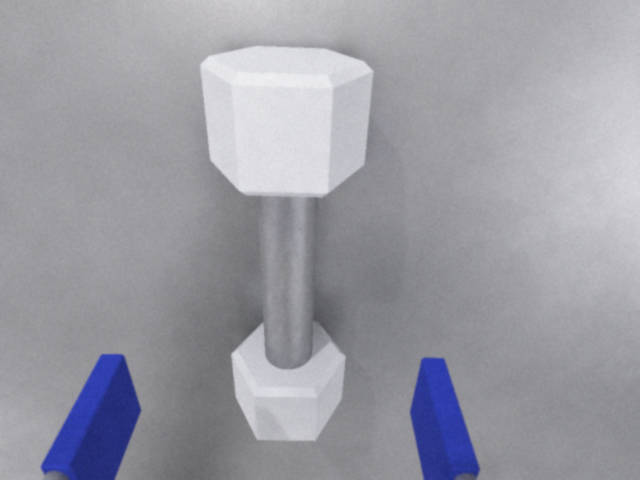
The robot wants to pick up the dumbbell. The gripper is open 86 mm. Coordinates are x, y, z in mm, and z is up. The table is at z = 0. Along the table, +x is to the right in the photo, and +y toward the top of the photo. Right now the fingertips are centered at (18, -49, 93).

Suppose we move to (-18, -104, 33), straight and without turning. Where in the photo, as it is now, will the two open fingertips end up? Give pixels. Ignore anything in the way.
(129, 356) and (305, 358)

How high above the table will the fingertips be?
33 mm

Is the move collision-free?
No
